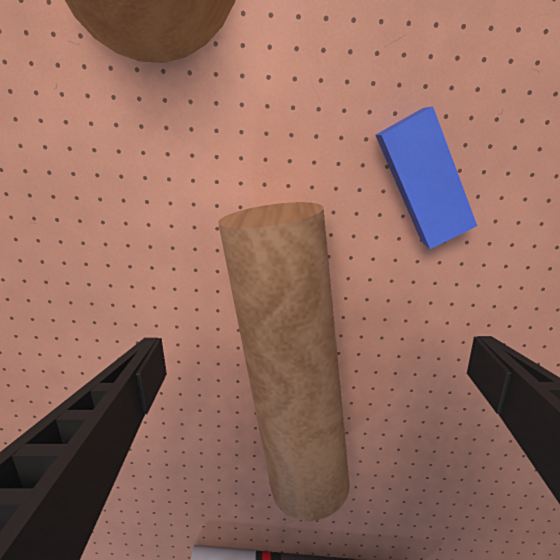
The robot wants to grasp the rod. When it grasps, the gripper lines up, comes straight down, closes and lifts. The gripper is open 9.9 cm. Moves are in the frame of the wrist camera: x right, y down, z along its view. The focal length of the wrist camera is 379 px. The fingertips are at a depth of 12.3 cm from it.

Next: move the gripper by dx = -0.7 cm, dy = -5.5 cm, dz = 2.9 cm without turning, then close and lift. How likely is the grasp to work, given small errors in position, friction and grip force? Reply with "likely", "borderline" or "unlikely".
borderline

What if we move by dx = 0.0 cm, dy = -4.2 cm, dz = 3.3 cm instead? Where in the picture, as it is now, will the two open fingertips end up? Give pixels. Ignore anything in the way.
[188, 239] and [429, 236]

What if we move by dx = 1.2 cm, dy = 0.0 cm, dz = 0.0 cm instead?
[202, 356] and [507, 354]

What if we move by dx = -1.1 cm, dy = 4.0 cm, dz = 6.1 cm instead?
[180, 412] and [384, 412]

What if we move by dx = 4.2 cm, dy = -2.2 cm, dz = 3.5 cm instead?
[288, 287] and [527, 286]
